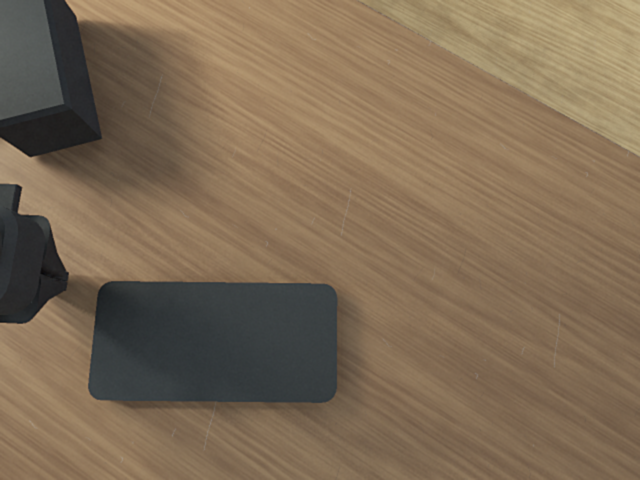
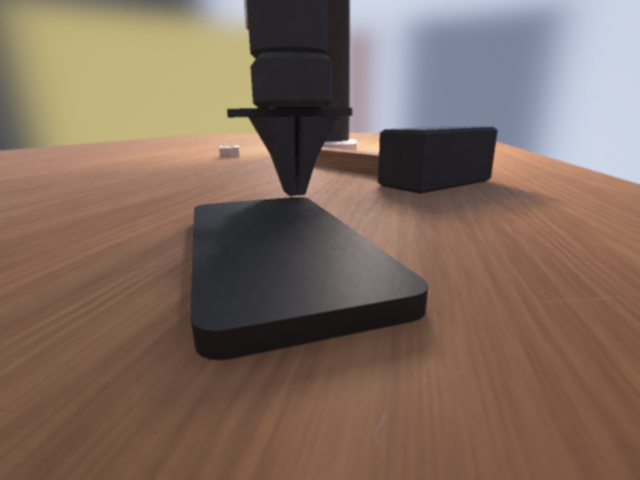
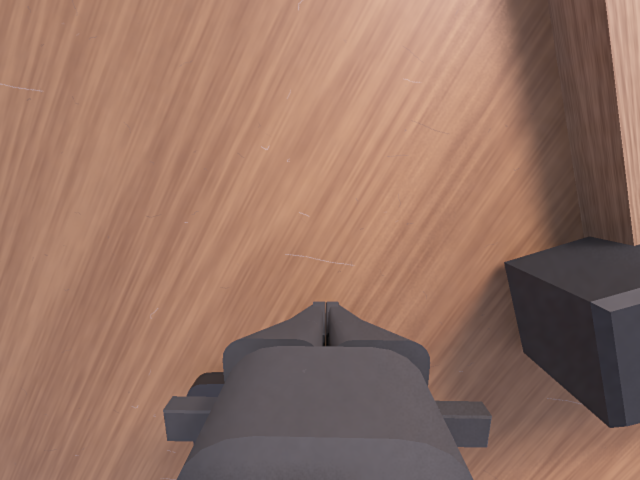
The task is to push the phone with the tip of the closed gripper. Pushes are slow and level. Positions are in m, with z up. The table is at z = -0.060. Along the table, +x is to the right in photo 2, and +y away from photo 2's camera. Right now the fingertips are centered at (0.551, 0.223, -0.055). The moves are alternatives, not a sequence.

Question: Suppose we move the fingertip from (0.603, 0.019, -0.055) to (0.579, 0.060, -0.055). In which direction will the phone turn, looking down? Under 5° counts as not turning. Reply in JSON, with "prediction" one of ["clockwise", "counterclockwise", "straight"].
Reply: {"prediction": "straight"}

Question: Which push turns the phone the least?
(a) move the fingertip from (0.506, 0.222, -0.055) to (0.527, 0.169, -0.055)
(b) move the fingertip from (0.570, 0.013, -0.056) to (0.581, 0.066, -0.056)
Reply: (a)

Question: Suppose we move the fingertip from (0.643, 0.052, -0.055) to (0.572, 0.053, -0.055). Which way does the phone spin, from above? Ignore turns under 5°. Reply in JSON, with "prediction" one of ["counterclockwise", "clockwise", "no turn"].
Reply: {"prediction": "clockwise"}

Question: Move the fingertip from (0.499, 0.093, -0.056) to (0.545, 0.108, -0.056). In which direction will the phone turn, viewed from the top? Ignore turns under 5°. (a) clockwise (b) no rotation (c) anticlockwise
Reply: b

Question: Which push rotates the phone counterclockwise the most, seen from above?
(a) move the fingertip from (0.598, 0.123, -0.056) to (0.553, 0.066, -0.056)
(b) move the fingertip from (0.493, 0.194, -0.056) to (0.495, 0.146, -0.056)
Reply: (b)

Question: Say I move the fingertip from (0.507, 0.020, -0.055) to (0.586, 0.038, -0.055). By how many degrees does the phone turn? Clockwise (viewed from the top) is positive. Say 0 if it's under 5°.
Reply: -29

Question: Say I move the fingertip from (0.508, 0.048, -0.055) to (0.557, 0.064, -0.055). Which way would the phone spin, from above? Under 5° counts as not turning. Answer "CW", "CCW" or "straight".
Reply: CCW
